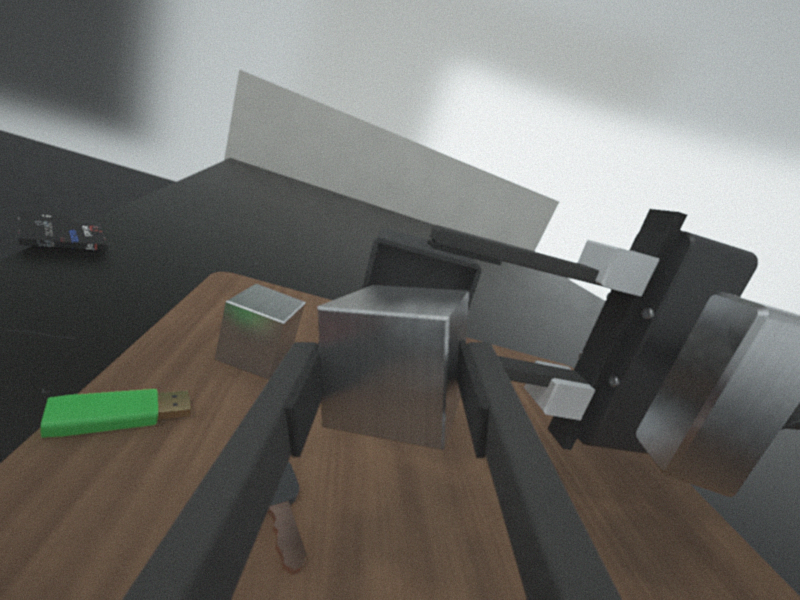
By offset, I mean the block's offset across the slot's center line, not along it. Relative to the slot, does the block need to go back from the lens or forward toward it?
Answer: Forward toward the lens, 5 mm.

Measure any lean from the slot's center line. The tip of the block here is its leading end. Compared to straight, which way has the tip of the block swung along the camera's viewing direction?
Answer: Away from the camera

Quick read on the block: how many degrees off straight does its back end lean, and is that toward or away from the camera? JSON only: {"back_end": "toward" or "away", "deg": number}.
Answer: {"back_end": "toward", "deg": 8}

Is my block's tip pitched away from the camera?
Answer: Yes.

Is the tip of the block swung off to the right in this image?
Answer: Yes.

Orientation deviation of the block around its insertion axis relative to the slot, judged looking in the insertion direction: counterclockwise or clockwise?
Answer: counterclockwise

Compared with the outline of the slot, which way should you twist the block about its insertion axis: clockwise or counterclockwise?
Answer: Twist it clockwise.
